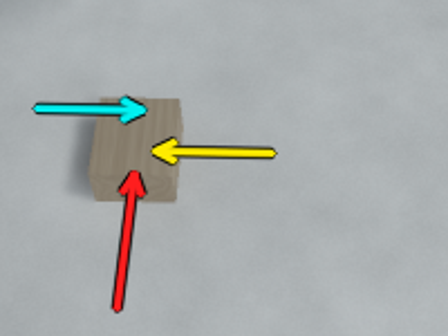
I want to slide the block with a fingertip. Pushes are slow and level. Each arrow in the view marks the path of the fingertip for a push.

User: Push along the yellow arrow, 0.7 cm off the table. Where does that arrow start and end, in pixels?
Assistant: From (272, 153) to (155, 151)

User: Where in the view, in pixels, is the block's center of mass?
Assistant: (137, 149)

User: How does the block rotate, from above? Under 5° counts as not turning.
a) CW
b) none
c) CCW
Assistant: b
